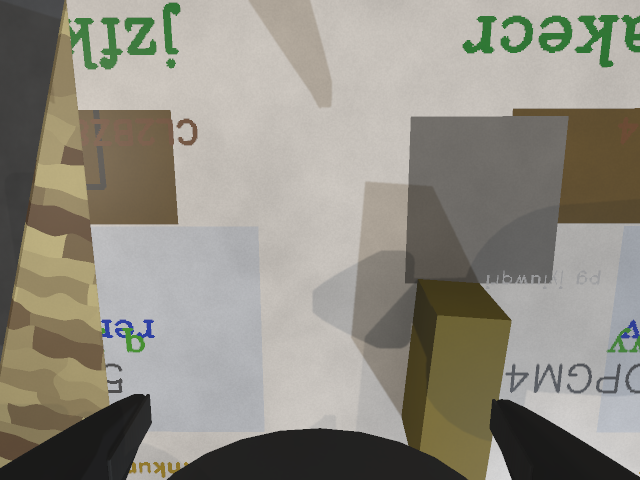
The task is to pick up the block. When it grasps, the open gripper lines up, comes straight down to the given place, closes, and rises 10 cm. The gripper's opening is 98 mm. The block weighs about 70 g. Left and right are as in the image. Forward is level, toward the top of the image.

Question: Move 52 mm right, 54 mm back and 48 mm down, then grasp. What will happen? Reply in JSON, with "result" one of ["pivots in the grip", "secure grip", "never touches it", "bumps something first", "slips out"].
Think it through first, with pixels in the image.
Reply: Open fingertips: [329, 465] and [575, 469]
Their height above the table: 39 mm
Way in: clear.
The fingers overlap it by 4 mm from their tips.
Width at the pads: 26 mm
Once gripped, the pads press on it head-on.
Weight: about 70 g
Center of mass: [449, 374], 31 mm horizontally from the middle of where it's gripped
The pads can hold that.
Answer: {"result": "secure grip"}

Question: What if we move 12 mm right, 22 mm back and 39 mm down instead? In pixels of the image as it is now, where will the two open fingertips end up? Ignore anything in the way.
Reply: [220, 405] and [487, 409]

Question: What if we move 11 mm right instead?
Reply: [188, 408] and [528, 413]

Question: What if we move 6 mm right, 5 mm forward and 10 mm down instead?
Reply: [178, 375] and [501, 380]
